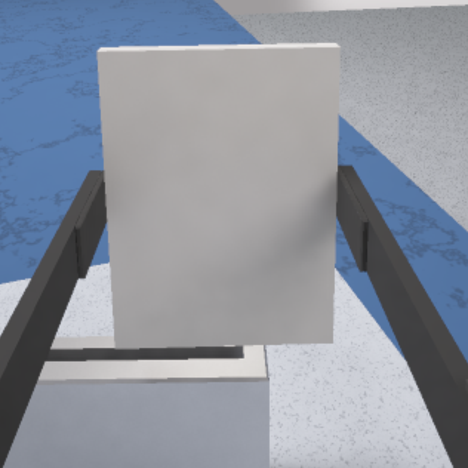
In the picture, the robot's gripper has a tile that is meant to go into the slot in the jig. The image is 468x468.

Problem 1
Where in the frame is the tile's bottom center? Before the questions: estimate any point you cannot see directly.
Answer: (224, 340)

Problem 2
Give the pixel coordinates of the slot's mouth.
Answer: (141, 353)

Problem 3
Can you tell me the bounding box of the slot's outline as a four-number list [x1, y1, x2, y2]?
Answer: [35, 346, 244, 361]

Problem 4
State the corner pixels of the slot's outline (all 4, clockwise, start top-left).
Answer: (41, 349), (243, 346), (244, 358), (35, 361)

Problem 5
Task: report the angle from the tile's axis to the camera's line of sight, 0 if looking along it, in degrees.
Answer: 46

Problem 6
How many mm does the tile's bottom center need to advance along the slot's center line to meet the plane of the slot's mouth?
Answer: 11 mm

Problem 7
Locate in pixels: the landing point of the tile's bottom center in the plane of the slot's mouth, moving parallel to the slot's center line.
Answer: (224, 370)

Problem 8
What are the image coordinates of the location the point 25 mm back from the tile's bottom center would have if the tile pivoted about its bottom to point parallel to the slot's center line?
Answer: (222, 269)

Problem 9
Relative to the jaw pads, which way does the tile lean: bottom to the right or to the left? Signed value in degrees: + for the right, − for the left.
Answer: 0

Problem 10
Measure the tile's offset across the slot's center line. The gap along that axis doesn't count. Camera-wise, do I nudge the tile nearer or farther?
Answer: farther

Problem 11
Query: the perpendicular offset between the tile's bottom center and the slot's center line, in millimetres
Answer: 28
